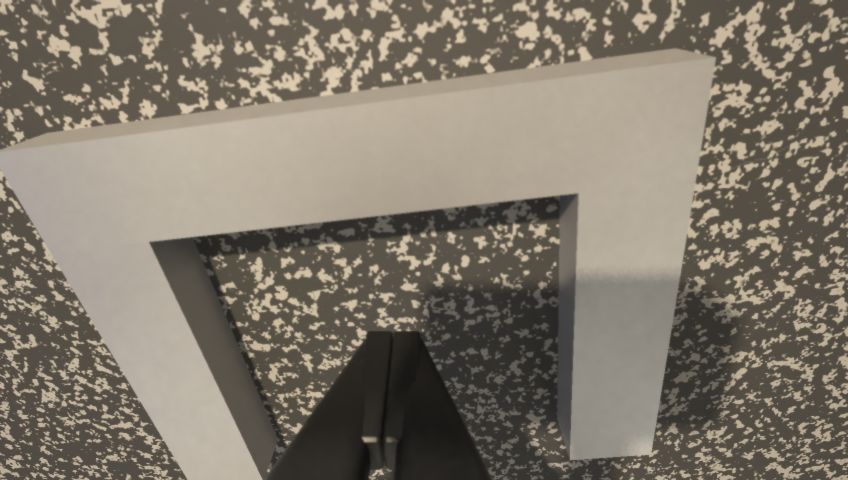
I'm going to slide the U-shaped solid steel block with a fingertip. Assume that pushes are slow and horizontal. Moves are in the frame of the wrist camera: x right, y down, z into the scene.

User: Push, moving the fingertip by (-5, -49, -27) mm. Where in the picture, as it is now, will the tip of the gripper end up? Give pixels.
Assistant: (358, 115)

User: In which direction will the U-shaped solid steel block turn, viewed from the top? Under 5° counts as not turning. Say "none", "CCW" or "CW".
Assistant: none

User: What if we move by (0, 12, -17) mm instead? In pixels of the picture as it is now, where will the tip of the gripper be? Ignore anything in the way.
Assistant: (388, 421)

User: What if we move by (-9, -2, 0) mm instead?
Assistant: (356, 337)

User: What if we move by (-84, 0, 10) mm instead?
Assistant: (85, 335)

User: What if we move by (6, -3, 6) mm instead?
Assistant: (417, 327)
